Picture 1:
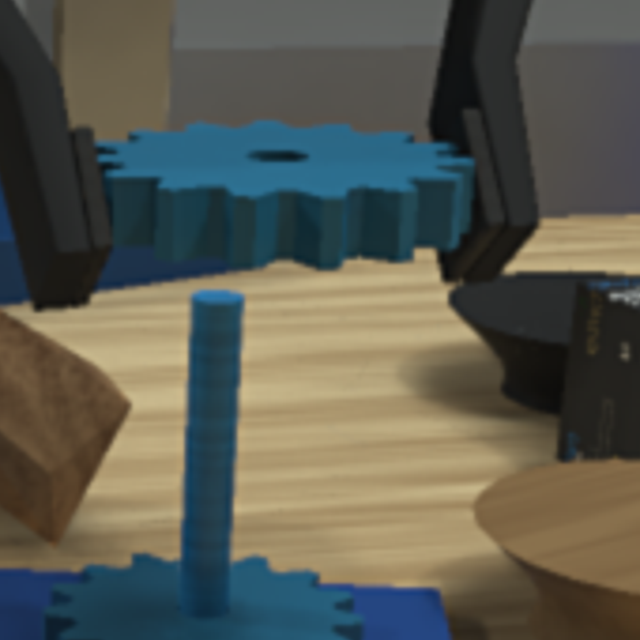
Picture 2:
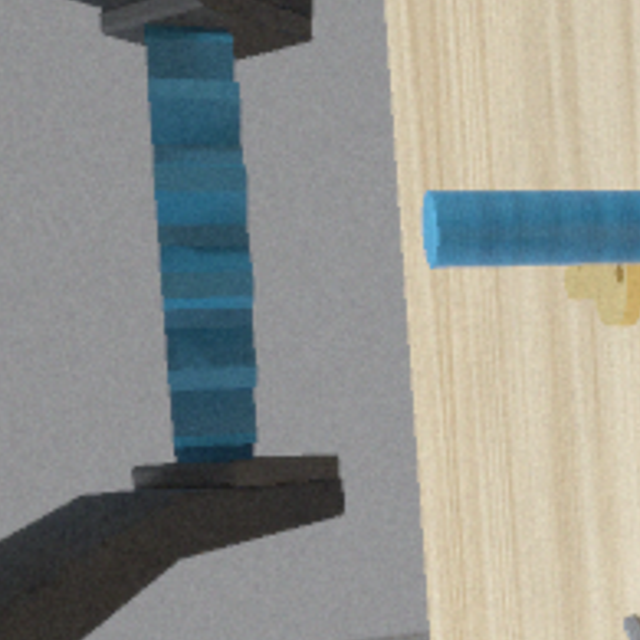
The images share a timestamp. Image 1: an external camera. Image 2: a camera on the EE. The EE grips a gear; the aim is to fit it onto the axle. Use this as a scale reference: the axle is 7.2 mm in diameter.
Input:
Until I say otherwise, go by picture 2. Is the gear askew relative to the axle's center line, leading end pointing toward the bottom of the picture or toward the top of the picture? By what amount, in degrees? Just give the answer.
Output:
1° down
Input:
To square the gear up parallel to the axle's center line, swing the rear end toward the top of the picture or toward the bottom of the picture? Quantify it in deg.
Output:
1° down
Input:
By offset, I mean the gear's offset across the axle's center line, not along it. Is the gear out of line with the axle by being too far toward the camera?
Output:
No
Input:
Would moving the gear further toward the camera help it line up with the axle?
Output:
Yes
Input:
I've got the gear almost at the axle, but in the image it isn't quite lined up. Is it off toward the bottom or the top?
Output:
bottom
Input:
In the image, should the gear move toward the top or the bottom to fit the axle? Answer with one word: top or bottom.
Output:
top
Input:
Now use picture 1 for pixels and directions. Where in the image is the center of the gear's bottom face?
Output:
(274, 223)
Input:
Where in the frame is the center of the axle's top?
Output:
(217, 296)
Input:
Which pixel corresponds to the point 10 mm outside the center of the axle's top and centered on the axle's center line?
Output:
(221, 221)
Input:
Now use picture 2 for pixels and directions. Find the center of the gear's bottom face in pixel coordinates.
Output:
(239, 250)
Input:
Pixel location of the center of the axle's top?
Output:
(429, 229)
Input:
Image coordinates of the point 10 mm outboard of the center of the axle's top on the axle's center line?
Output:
(318, 230)
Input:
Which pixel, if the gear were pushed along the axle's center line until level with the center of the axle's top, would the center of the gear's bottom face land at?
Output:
(384, 247)
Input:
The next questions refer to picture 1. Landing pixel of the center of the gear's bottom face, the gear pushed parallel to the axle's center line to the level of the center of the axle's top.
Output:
(267, 351)
